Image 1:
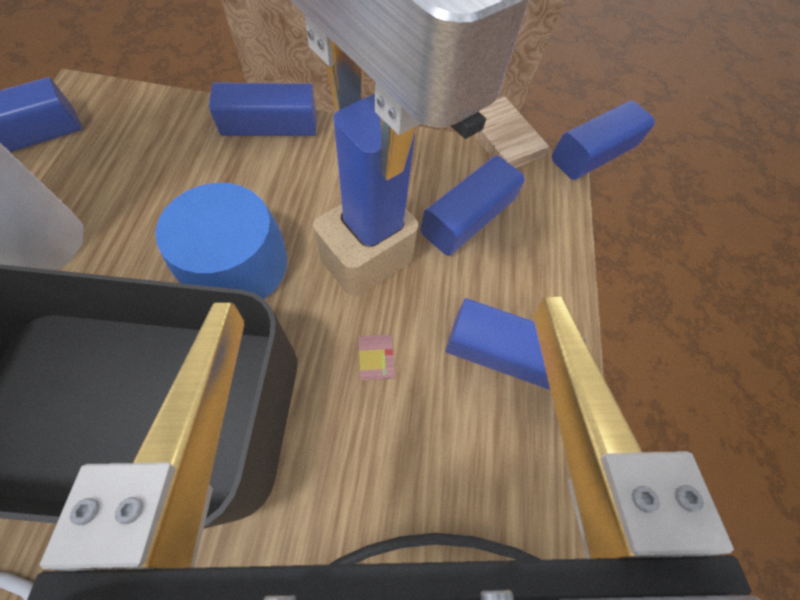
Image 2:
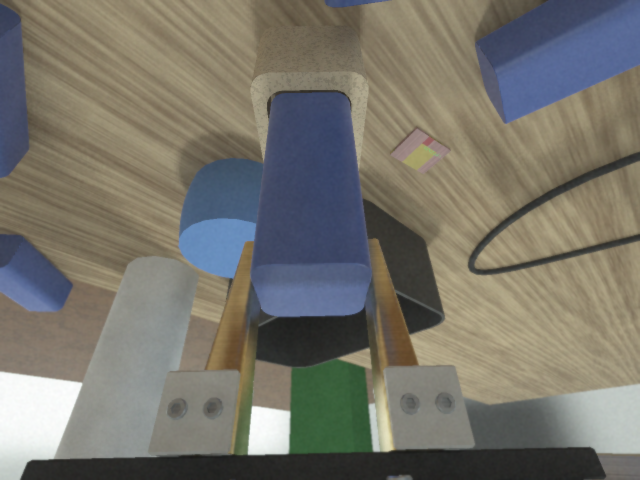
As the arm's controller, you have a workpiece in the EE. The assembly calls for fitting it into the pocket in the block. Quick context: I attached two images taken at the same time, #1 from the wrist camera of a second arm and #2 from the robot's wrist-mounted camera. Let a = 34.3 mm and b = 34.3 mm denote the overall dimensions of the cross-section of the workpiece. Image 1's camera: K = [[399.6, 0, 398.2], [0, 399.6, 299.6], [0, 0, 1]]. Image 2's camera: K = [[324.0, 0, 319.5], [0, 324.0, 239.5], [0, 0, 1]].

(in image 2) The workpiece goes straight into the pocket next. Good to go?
Yes. It's lined up and straight, so push it straight in.

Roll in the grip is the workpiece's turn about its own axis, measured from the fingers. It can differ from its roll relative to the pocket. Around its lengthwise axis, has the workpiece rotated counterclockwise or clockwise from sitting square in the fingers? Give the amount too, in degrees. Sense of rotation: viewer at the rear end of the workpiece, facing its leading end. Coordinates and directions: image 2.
0°
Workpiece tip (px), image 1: (373,220)
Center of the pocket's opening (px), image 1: (372,220)
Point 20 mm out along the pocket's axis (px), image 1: (372,201)
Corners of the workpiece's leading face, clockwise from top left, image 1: (339,215), (378,193), (407,225), (368,249)
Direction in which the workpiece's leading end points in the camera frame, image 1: [-0.07, 0.42, 0.90]
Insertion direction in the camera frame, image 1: [-0.07, 0.42, 0.90]
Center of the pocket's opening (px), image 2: (309,128)
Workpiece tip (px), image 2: (311,128)
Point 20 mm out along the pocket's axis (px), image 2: (309,157)
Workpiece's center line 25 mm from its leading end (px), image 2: (311,164)
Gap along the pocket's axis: 0.2 mm
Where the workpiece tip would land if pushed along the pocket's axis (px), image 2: (311,127)
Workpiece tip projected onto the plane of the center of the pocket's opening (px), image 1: (373,220)
